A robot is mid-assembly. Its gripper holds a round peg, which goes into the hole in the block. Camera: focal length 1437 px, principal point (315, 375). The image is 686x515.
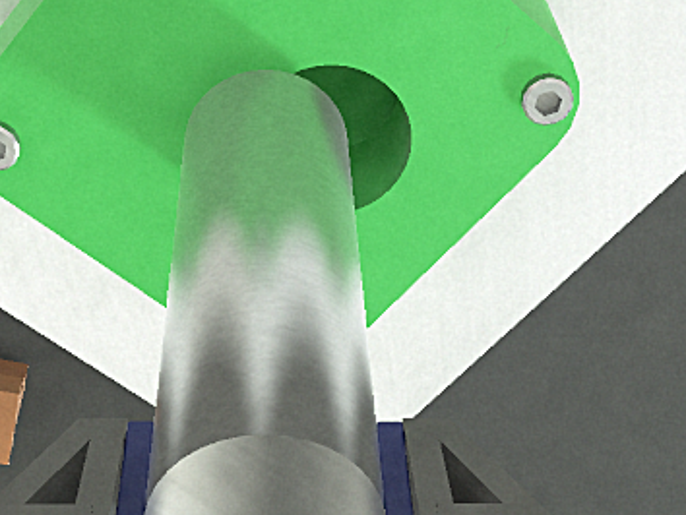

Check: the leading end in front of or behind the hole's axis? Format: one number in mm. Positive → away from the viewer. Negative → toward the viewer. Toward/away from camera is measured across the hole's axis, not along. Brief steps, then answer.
Leading end at (266, 146), hole at (329, 142)
Gap along the axis ≈ 2.6 mm
Pushed straight in, it lands at (266, 136)
Its miss has a component of 8.3 px toward the viewer
Scale that way ≈ 7.82 px/mm
Offset = 8.3 / 7.82 = 1.1 mm
=> -1.1

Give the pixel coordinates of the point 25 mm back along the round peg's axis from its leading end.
(265, 256)

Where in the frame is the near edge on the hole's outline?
(328, 64)

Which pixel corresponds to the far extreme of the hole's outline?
(331, 214)

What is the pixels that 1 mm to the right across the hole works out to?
8.6

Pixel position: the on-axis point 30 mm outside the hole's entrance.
(340, 275)

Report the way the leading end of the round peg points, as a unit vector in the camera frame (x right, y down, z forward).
[-0.03, -0.58, 0.82]

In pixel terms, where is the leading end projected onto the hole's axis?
(330, 152)
